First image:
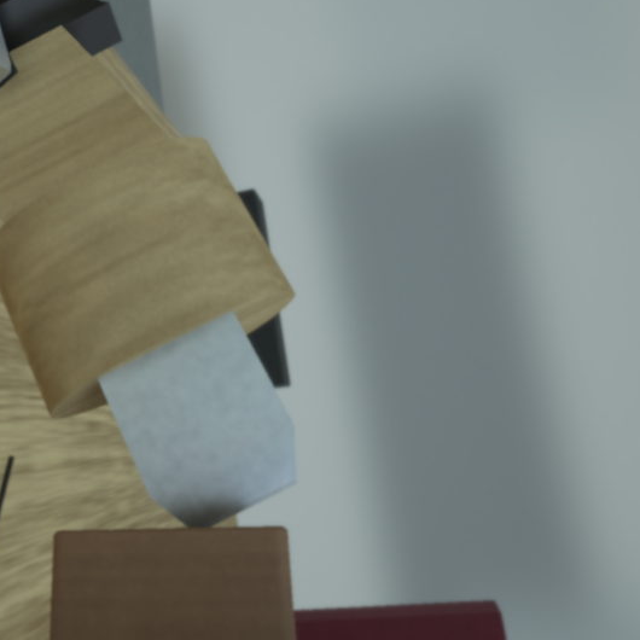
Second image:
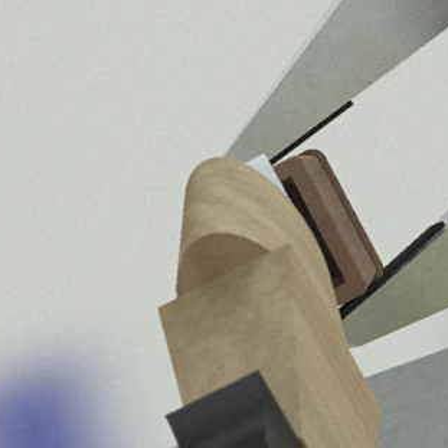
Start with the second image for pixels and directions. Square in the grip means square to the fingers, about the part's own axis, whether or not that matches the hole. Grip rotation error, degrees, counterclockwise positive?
+21°
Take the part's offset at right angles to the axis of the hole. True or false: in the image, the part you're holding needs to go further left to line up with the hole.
False
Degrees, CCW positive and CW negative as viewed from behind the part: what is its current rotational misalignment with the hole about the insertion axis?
-2°
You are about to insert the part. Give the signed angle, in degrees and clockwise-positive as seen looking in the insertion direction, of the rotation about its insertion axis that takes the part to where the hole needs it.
-2°
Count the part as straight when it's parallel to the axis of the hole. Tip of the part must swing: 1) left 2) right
2
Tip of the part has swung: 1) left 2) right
1
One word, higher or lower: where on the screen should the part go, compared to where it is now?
lower
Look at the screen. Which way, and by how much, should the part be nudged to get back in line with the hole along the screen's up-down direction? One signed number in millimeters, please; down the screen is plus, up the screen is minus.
+8.1 mm
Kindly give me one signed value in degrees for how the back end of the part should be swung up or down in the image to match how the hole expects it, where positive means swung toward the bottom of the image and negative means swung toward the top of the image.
-20°
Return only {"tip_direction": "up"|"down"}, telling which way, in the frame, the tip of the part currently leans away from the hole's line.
{"tip_direction": "up"}
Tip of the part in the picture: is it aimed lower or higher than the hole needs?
higher
